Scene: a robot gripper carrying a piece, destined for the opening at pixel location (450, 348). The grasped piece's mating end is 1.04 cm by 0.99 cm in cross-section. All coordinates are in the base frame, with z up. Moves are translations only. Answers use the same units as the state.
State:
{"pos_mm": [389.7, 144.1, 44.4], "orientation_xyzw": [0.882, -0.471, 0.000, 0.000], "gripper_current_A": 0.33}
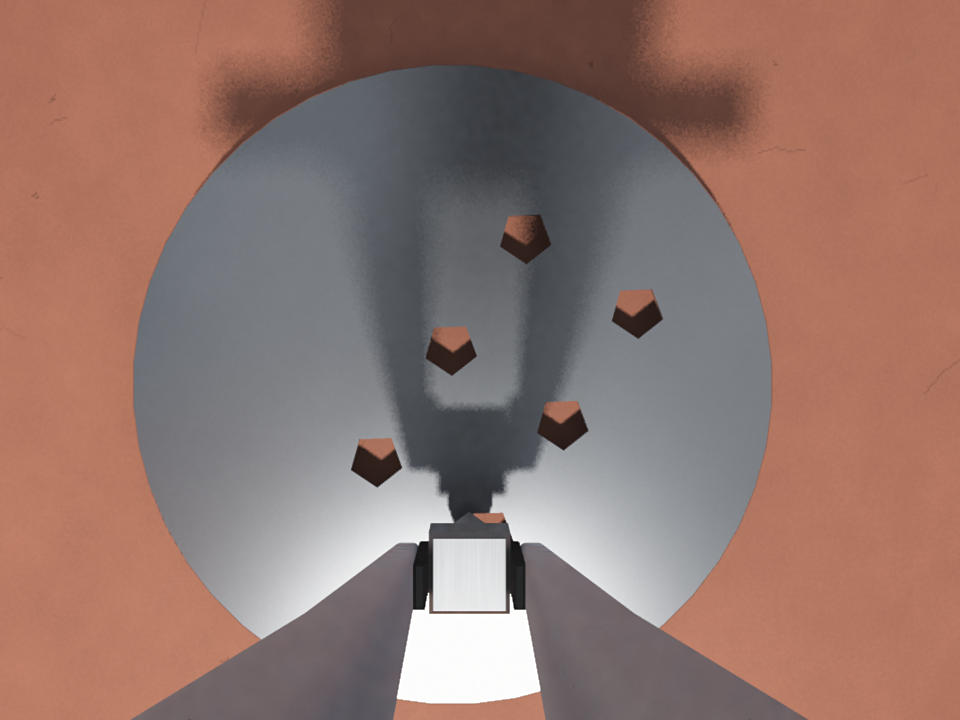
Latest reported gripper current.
0.33 A
